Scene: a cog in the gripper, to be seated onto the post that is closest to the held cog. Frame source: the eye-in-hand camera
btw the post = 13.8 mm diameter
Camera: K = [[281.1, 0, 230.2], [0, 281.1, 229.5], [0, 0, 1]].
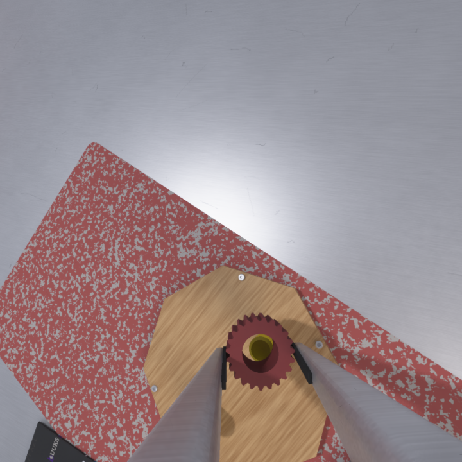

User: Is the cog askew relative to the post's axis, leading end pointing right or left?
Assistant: left
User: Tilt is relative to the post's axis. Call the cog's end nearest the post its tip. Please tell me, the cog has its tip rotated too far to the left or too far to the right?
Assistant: Too far to the left.
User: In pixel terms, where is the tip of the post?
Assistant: (260, 350)
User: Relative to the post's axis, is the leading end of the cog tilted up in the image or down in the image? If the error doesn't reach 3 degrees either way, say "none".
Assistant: none
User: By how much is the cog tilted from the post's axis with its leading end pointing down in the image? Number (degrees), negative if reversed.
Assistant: -0.1
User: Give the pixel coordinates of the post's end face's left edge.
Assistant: (251, 349)
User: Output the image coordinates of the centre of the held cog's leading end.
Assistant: (256, 343)
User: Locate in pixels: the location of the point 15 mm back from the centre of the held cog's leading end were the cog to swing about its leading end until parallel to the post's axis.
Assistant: (249, 350)
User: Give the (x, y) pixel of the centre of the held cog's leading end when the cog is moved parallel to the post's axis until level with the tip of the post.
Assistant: (258, 341)
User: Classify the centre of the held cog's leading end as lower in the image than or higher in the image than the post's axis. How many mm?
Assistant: higher, 4.3 mm
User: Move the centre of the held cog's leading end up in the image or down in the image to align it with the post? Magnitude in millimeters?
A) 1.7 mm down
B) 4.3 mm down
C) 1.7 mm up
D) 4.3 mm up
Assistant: B
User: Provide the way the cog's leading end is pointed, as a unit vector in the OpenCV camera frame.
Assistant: [0.00, 0.17, 0.99]
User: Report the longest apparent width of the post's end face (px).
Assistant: 21 px
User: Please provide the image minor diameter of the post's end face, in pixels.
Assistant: 19 px
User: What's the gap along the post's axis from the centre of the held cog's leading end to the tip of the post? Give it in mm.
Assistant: 5.0 mm
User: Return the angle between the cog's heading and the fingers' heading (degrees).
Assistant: 9.2 degrees
